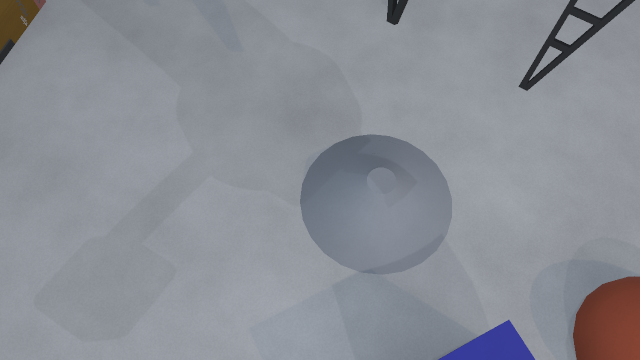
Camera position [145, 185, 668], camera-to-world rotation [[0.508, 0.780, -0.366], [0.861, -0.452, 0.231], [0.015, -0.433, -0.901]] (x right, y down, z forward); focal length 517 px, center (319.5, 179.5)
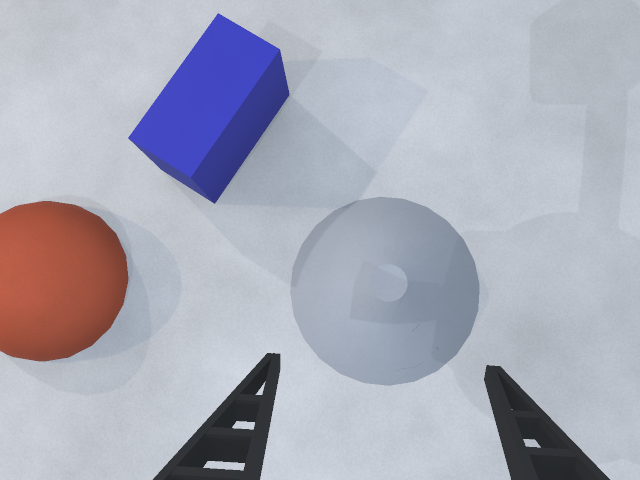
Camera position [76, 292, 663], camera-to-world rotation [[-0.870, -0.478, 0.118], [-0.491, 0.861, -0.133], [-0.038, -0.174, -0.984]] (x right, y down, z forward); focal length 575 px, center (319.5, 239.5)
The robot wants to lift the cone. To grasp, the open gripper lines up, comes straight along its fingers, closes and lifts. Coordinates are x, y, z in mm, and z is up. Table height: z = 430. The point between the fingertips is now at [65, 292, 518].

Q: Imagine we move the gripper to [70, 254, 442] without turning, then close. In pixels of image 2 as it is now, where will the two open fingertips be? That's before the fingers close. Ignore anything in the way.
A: [340, 260] and [471, 266]

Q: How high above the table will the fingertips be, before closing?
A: 12 mm

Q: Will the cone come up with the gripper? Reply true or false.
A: false

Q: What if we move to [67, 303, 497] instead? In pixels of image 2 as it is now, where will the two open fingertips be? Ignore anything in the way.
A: [263, 388] and [442, 399]

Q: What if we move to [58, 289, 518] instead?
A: [311, 365] and [517, 377]

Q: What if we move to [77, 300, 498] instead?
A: [236, 362] and [414, 372]

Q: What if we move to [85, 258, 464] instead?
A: [295, 240] and [438, 247]

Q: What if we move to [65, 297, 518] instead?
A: [271, 377] and [476, 389]

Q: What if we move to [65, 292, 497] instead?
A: [288, 358] and [466, 368]

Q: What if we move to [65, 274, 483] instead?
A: [321, 305] and [483, 313]
